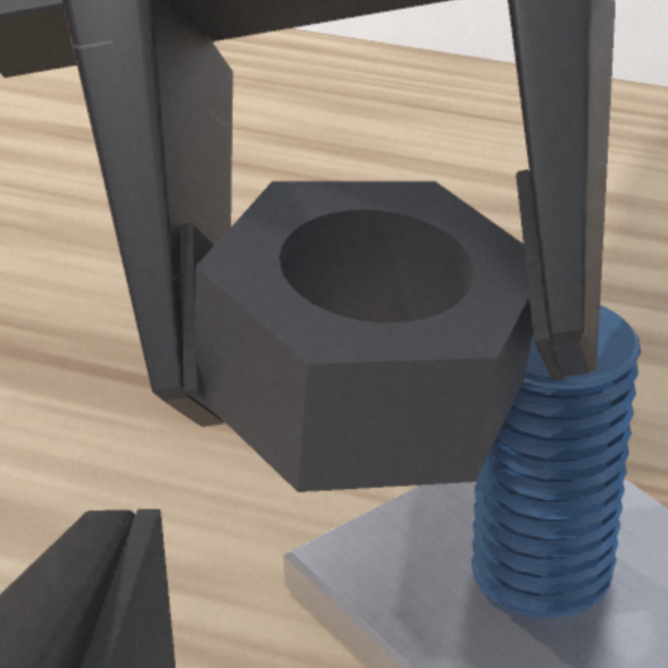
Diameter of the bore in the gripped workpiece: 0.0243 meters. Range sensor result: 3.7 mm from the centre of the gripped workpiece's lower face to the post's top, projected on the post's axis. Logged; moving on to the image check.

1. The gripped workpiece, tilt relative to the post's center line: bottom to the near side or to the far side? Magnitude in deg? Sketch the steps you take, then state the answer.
If it were straight, the gripped workpiece would be seen about 54° from end-on
It's seen about 50° from end-on
Its tail end leans 54 - 50 = 4° to the near side, so its bottom points to the far side
Answer: 4 degrees to the far side
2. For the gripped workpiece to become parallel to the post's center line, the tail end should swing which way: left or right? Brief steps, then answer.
Bottom at [363, 387]
20 mm back along its center line: [377, 265]
If it were straight, that would be at [361, 258]
The difference has a component of 16.2 px right
At about 7.99 px/mm, that's 16.2 / 7.99 = 2.0 mm
Its tail end leans asin(2.0 / 20) = 6° that way, so its bottom points left
Answer: Left
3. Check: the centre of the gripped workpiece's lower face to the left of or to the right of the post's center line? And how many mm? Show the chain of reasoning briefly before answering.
Bottom at [363, 387], post at [561, 335]
Gap along the axis ≈ 3.7 mm
Pushed straight on, it lands at [364, 409]
Its miss has a component of 193.9 px left
Scale that way ≈ 7.1 px/mm
Offset = 193.9 / 7.1 = 27.3 mm
Answer: 27.3 mm left
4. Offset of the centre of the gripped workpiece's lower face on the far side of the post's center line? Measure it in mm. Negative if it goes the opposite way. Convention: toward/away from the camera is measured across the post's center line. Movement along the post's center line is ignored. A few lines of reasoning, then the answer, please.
Bottom at [363, 387], post at [561, 335]
Gap along the axis ≈ 3.7 mm
Pushed straight on, it lands at [364, 409]
Its miss has a component of 80.6 px to the near side
Scale that way ≈ 4.1 px/mm
Offset = 80.6 / 4.1 = 19.7 mm
Answer: -19.7
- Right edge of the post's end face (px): [634, 338]
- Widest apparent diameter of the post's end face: 147 px
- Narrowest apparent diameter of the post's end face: 81 px
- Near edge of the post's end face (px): [563, 378]
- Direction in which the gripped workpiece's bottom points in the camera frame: [-0.14, 0.78, 0.60]
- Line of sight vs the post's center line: 56 degrees
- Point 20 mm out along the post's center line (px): [570, 216]
